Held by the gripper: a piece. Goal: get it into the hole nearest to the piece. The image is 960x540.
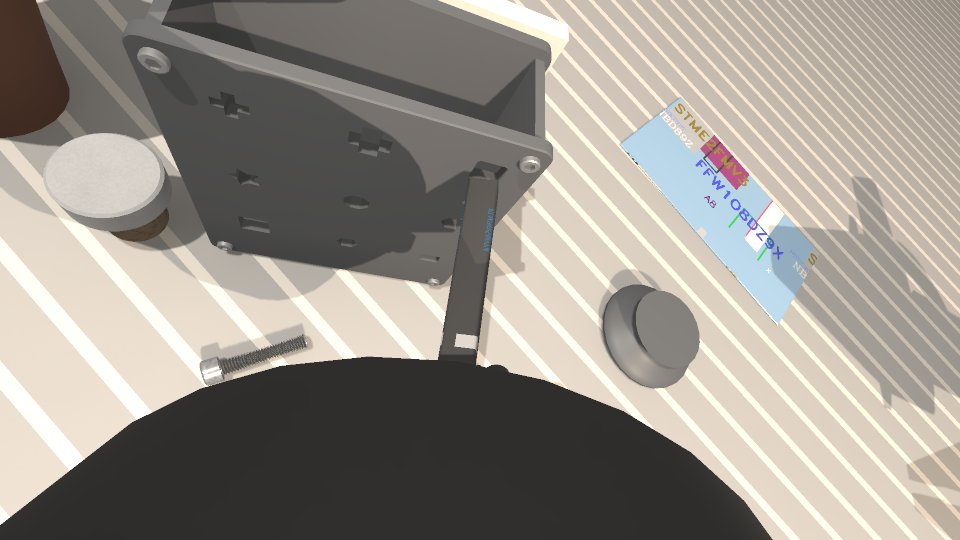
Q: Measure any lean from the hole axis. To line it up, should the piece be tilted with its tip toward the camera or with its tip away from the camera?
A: Tilt it 3.8° with its tip toward the camera.

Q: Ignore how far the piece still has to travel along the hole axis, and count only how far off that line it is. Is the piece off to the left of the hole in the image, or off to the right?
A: It's off to the left.

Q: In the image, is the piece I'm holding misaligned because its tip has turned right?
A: Yes

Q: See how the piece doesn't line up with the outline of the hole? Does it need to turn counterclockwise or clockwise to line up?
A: clockwise

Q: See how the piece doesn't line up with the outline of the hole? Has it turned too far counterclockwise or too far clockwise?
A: counterclockwise

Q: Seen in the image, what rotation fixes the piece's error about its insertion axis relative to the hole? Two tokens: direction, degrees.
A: clockwise 22.2
